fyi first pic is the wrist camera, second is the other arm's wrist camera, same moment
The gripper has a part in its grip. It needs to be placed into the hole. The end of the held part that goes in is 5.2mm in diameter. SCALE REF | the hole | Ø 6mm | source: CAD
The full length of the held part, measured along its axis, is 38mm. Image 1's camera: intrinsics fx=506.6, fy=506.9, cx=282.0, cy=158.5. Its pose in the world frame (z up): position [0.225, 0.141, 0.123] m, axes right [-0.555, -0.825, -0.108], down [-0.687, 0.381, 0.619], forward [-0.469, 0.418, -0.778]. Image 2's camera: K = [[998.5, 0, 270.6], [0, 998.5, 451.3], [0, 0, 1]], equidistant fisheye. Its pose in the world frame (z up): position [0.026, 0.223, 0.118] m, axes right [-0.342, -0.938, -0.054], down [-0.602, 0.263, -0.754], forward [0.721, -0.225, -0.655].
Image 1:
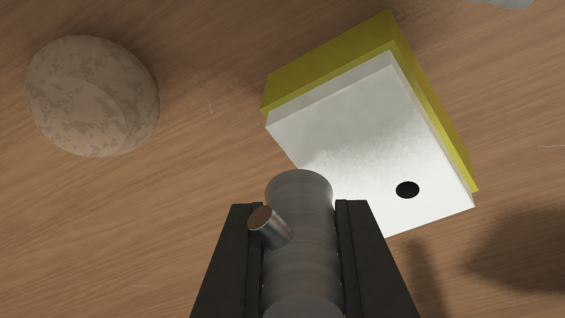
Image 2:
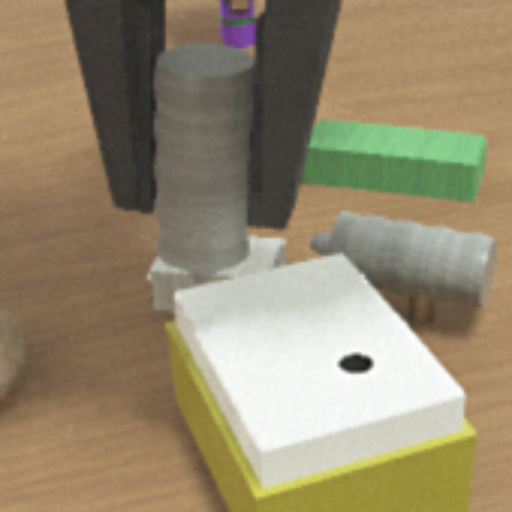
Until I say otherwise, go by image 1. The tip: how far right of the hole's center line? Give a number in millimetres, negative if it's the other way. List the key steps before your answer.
Tip at [298, 177], hole at [407, 190]
Gap along the axis ≈ 8.0 mm
Pushed straight in, it lands at [300, 156]
Its miss has a component of 106.5 px left
Scale that way ≈ 4.06 px/mm
Offset = 106.5 / 4.06 = 26.2 mm
So: -26.2

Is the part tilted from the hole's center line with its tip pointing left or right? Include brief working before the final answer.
Tip at [298, 177]
30 mm back along its center line: [301, 282]
If it were straight, that would be at [284, 281]
The difference has a component of 16.9 px right
At about 5.3 px/mm, that's 16.9 / 5.3 = 3.2 mm
Its rear end leans asin(3.2 / 30) = 6° that way, so its tip points left
So: left

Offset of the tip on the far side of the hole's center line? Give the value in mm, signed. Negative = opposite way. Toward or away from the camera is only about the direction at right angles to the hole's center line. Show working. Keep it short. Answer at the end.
Image 1: tip at [298, 177], hole at [407, 190]
Image 2: tip at [202, 279], hole at [356, 363]
Let g be the gap along the axis, d the offset away from image 1's camera, and s the offset to the right in image 1
s ≈ -26.3 mm
In image 1 it looks -5.5 mm out along the axis: 0.67 g + 0.73 d + 0.11 s = -5.5
In image 2 it looks 14.1 mm out along the axis: 0.81 g - 0.59 d - 0.05 s = 14.1
Solving: g = 7.9 mm, d = -10.8 mm
So: -10.8
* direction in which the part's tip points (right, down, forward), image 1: [0.00, -0.62, 0.78]
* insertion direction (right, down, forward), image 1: [0.11, -0.62, 0.78]
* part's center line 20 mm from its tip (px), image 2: [203, 170]
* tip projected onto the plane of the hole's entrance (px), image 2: [206, 319]

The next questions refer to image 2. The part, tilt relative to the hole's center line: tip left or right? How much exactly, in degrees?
6 deg left

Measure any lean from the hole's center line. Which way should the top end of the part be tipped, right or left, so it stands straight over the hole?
It should be tipped left.
